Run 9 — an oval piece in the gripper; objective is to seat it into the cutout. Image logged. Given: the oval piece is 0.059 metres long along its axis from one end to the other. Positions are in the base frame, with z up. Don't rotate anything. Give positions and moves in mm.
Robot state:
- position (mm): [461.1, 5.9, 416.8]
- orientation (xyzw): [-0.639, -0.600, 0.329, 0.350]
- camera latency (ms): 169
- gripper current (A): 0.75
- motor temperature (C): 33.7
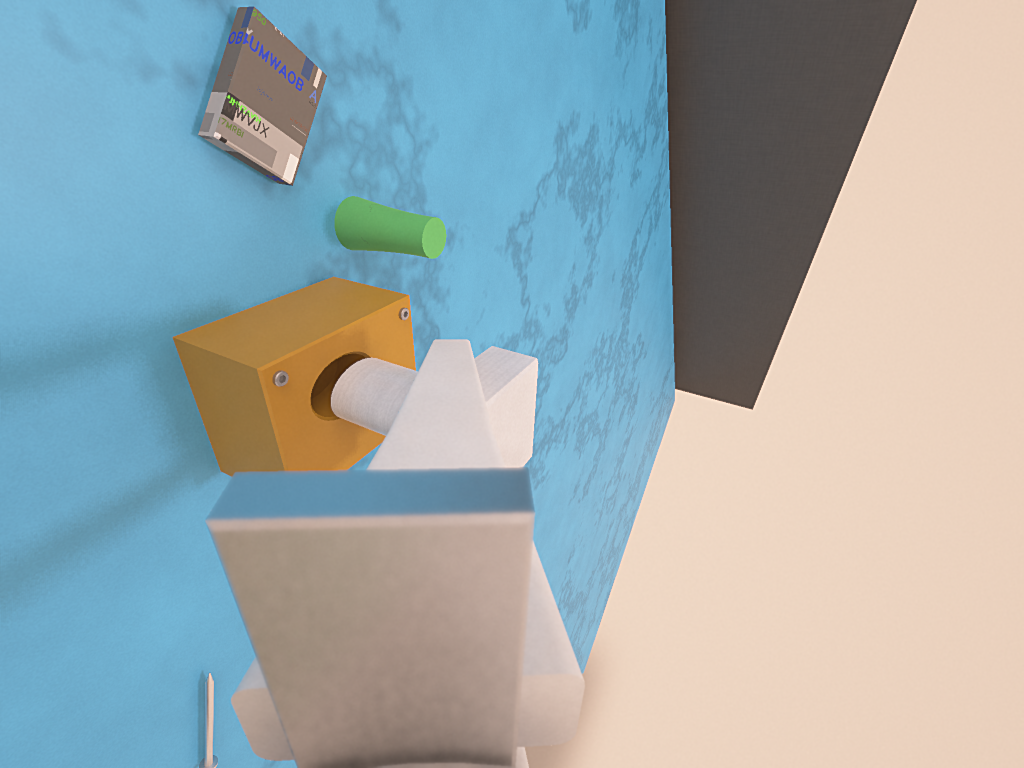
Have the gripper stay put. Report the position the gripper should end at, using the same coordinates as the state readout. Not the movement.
[461.1, 5.9, 416.8]
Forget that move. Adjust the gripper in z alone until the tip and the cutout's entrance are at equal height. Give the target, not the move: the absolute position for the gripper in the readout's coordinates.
[461.1, 5.9, 413.2]
